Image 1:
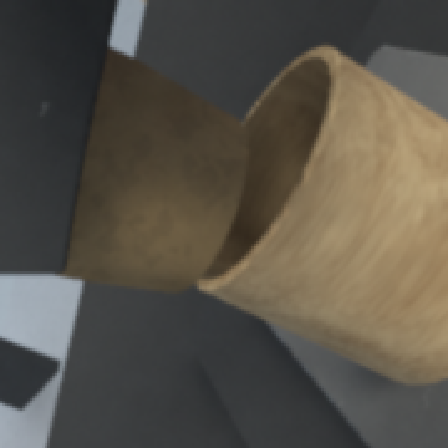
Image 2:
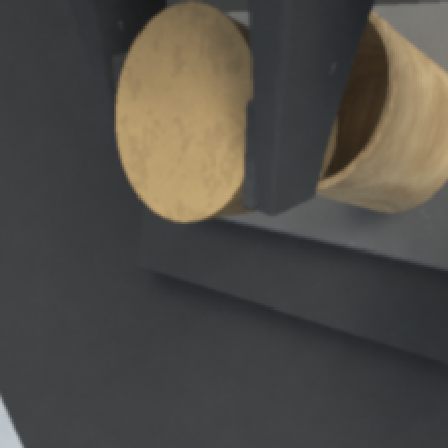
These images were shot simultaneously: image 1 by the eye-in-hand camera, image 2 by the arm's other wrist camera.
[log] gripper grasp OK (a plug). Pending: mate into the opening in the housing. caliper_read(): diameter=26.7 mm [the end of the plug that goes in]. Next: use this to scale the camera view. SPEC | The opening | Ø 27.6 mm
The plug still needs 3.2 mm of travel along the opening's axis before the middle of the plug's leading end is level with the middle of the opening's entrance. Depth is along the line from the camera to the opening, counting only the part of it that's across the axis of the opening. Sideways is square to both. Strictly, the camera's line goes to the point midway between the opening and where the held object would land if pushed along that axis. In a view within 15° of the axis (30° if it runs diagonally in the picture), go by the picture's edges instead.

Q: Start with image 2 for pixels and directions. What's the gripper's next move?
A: Tilt the plug's back end 4° toward the top of the picture and 8° further from the camera, pivoting on its leading end. Move the plug 7.7 mm toward the top of the picture and 3.0 mm nearer to the camera. Then push it straight in.
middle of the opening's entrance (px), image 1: (252, 176)
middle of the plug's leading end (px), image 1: (197, 209)
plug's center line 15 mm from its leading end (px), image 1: (105, 179)
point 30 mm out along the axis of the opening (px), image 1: (54, 68)
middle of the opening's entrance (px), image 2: (319, 102)
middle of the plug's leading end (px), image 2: (282, 137)
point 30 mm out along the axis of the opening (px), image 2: (219, 51)
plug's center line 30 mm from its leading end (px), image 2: (192, 122)
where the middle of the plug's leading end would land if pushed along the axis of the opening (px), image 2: (291, 141)
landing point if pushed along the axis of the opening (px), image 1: (216, 218)
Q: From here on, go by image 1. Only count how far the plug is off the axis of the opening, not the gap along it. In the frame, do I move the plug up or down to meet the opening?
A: up
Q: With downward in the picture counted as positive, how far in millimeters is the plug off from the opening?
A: +6.5 mm
